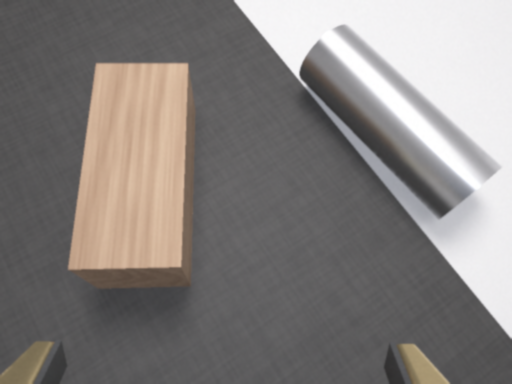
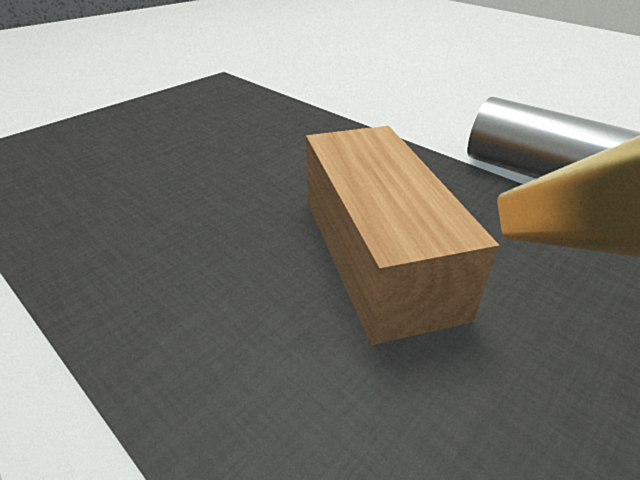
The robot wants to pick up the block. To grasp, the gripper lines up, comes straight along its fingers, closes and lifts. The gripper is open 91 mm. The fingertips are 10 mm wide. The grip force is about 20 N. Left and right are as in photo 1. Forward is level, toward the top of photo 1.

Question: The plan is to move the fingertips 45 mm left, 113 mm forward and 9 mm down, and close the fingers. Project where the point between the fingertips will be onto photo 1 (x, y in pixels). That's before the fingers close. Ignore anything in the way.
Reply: (121, 53)

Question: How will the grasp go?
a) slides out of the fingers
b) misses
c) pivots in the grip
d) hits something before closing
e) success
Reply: b

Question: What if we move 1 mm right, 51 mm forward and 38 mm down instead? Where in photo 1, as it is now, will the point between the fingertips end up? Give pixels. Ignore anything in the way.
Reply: (234, 226)

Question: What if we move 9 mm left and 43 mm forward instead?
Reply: (203, 210)
